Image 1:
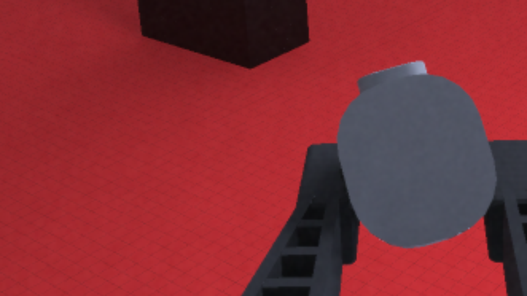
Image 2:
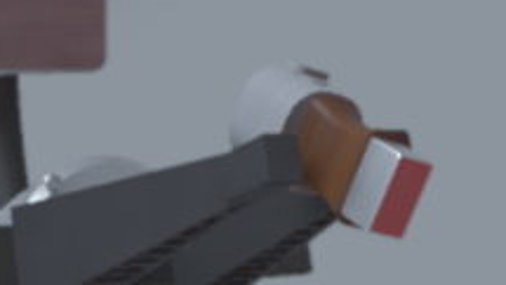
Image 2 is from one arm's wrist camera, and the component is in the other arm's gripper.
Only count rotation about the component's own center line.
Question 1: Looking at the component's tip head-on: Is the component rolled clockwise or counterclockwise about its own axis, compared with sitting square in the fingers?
Clockwise

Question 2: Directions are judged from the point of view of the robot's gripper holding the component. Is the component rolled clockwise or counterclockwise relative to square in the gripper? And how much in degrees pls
Counterclockwise, 15.0°

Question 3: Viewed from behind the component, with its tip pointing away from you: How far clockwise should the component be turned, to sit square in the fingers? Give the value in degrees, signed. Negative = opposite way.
15.0
